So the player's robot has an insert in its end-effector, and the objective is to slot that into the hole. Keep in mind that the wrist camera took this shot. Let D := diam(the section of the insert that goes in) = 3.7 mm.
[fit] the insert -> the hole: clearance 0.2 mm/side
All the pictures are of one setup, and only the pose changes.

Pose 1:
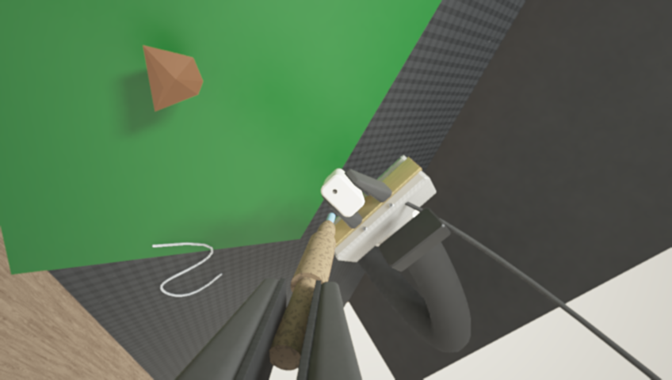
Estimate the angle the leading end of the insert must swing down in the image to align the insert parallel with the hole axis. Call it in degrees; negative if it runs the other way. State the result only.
5.3

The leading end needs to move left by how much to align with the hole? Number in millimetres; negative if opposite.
0.0

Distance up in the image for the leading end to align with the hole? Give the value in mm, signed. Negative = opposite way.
3.1

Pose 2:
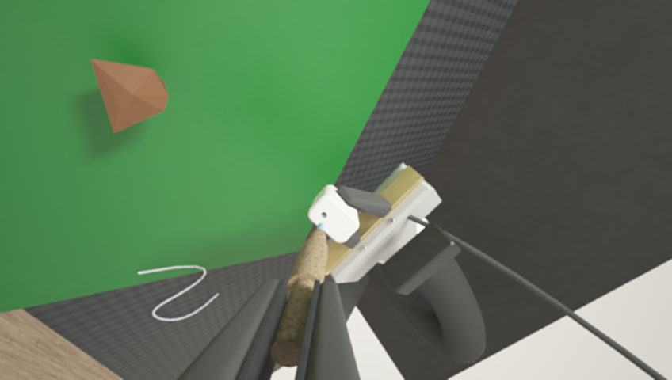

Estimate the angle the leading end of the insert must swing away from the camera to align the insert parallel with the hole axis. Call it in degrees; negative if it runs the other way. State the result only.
0.0

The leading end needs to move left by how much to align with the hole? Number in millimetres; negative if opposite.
0.0

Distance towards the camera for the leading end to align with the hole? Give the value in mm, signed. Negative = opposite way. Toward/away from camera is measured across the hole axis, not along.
0.0

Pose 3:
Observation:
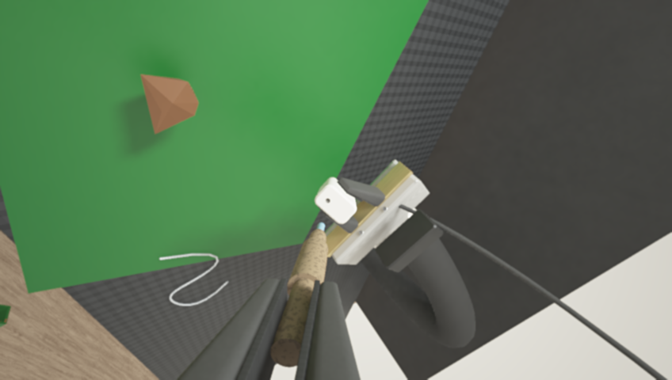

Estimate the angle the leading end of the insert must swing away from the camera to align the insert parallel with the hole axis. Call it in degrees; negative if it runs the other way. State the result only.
0.0

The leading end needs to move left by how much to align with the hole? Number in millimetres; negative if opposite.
-0.1

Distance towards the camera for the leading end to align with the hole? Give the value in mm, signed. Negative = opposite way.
0.1

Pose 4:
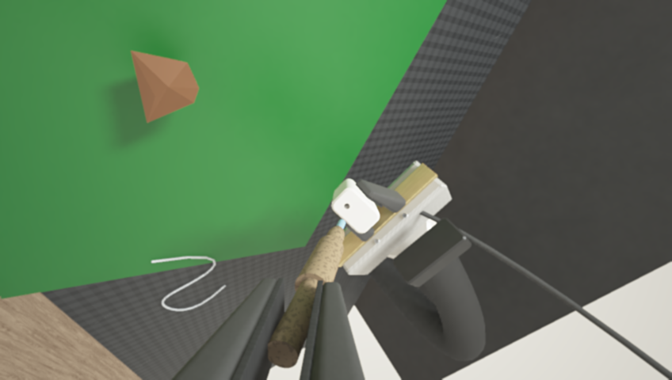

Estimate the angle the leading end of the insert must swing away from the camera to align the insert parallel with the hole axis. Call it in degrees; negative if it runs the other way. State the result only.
2.1

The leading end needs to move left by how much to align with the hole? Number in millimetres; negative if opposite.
-2.9

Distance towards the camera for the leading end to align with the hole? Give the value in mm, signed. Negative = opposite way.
0.8

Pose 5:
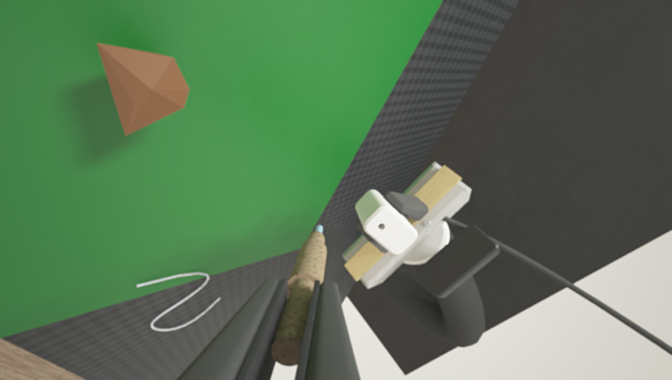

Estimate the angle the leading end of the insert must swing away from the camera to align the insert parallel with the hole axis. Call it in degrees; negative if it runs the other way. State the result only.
-5.2

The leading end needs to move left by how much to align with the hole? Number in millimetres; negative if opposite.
-32.8

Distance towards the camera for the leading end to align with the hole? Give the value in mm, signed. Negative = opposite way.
-10.2

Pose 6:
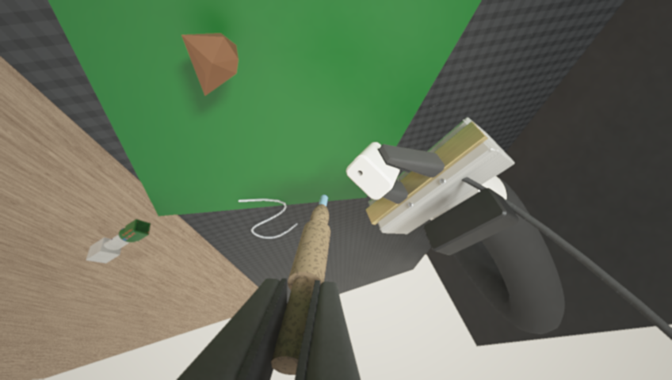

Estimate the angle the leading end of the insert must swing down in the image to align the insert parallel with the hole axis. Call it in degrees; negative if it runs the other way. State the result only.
1.2

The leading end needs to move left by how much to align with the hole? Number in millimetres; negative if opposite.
-6.5

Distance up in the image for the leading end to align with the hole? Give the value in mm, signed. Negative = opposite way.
-1.1

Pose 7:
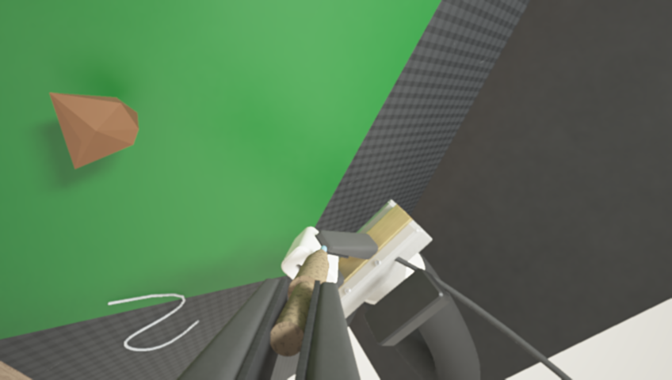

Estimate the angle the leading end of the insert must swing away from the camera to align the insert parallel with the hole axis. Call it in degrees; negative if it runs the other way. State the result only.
-8.7

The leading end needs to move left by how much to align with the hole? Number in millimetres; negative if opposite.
10.0

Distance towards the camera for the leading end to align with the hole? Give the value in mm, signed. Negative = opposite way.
-14.6

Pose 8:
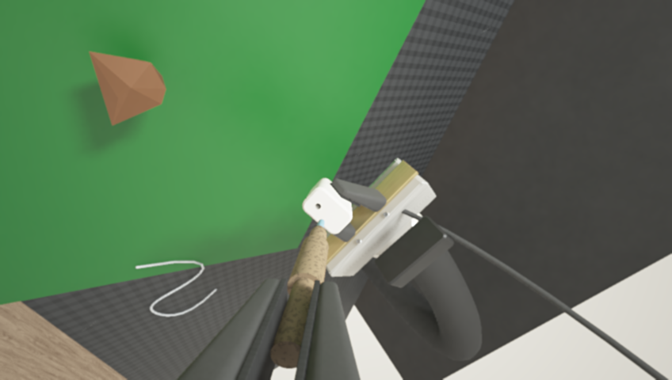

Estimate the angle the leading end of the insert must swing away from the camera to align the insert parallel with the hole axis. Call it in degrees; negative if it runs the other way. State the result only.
2.1

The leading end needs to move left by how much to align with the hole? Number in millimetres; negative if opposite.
4.8

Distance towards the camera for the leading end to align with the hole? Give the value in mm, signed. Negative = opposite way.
0.9
